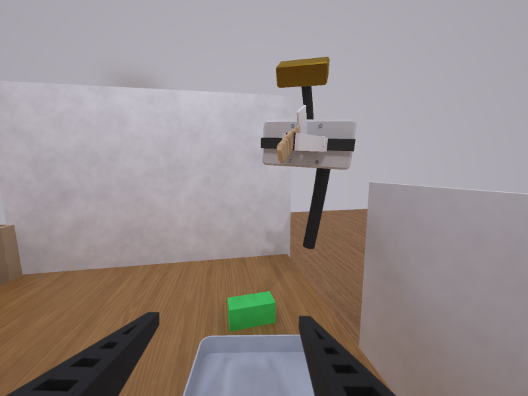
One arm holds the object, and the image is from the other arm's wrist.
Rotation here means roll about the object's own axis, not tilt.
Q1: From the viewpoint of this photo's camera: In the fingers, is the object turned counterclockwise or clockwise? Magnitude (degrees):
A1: Counterclockwise, 5°

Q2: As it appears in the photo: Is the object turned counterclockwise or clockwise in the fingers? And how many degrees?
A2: Counterclockwise, 5°
